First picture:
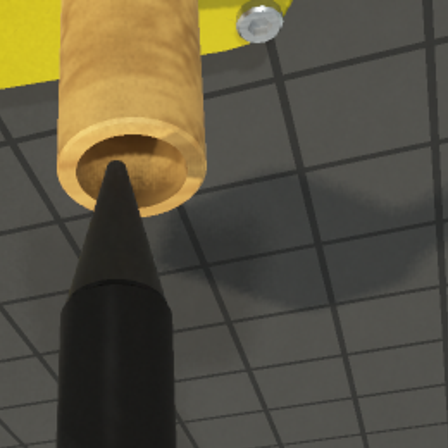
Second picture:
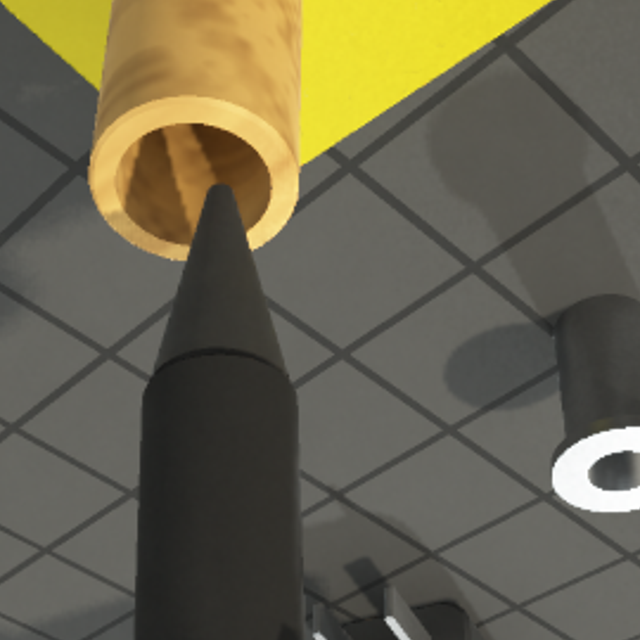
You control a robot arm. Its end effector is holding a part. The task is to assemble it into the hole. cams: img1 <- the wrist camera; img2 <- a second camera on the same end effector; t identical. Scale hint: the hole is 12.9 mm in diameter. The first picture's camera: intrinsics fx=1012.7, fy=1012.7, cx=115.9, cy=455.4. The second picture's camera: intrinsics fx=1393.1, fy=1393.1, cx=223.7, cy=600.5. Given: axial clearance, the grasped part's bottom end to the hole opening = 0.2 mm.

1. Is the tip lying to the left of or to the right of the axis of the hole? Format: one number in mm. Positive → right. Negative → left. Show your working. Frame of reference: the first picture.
Tip at (116, 167), hole at (131, 173)
Gap along the axis ≈ 0.2 mm
Pushed straight in, it lands at (116, 165)
Its miss has a component of 15.3 px left
Scale that way ≈ 8.72 px/mm
Offset = 15.3 / 8.72 = 1.8 mm
Answer: -1.8
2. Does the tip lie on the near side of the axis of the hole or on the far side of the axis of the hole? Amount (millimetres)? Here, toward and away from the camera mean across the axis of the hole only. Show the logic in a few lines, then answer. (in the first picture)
The first picture: tip at (116, 167), hole at (131, 173)
The second picture: tip at (220, 193), hole at (193, 187)
Let g be the gap along the axis, d the offset away from the first picture's camera, and s the offset to the right in the first picture
s ≈ -1.8 mm
In the first picture it looks -0.7 mm out along the axis: 0.77 g + 0.64 d + 0.01 s = -0.7
In the second picture it looks 0.3 mm out along the axis: 0.66 g - 0.62 d + 0.43 s = 0.3
Solving: g = 0.3 mm, d = -1.4 mm
Answer: near side, 1.4 mm
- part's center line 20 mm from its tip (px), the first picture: (116, 309)
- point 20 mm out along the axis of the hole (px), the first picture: (133, 322)
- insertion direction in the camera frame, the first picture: [0.00, -0.91, 0.41]
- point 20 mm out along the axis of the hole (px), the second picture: (179, 372)
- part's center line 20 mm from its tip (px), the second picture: (220, 389)
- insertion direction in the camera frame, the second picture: [0.04, -0.84, 0.53]
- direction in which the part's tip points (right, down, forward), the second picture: [0.00, -0.88, 0.48]
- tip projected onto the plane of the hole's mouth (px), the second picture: (220, 191)
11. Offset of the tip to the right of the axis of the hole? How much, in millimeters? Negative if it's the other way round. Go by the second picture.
2.2
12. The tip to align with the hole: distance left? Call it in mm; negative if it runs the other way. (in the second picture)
2.2
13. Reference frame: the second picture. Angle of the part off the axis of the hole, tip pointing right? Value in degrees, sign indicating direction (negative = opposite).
-3
